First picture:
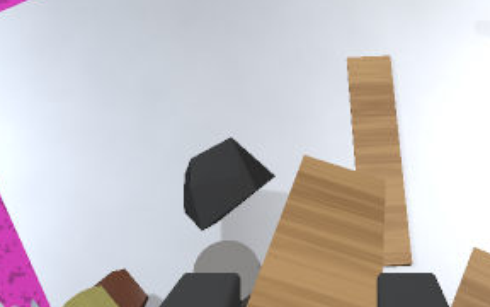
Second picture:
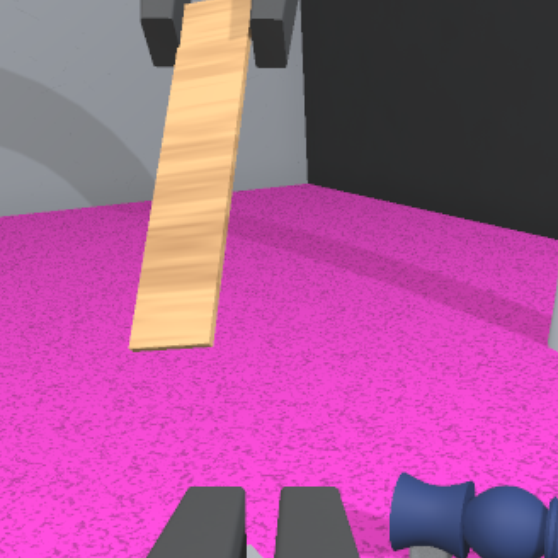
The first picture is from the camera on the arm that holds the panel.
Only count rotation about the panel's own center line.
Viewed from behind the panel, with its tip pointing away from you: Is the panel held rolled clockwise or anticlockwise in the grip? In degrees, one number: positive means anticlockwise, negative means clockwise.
-18
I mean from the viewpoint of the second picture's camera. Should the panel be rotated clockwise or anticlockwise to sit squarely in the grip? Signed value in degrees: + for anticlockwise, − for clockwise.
-18
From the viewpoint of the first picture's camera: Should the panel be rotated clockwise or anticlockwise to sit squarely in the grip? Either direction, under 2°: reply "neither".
Anticlockwise
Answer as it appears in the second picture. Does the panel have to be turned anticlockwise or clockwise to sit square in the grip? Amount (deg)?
18° clockwise
